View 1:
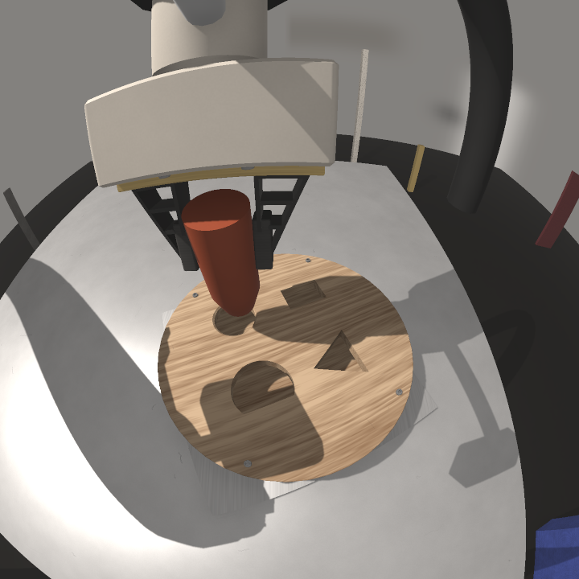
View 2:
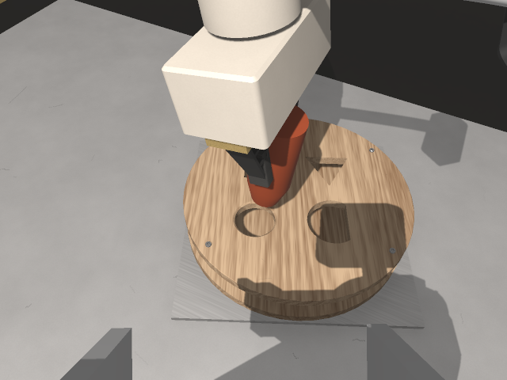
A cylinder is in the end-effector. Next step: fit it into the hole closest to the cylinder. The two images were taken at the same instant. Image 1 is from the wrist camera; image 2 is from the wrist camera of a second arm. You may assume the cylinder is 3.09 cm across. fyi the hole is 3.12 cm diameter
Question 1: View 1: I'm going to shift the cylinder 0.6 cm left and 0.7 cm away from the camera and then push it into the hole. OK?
No. Tilt the cylinder's upper end 6 deg away from the camera, pivoting on its tip. Then make that move, and guide it straight in.
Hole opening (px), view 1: (234, 316)
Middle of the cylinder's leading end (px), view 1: (239, 302)
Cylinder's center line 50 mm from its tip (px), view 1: (224, 249)
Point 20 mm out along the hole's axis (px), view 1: (229, 299)
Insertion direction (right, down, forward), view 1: [0.00, 0.66, 0.75]
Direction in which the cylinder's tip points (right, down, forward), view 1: [-0.01, 0.58, 0.81]
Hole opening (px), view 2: (255, 218)
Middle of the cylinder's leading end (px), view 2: (265, 195)
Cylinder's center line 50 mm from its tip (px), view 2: (275, 149)
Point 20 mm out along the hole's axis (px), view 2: (255, 202)
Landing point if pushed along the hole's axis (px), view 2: (264, 213)
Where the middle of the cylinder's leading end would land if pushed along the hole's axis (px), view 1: (243, 322)
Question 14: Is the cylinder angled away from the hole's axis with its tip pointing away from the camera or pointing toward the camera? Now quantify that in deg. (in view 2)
Away, 2 deg
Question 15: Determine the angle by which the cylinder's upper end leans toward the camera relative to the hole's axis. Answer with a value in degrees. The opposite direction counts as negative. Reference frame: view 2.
2
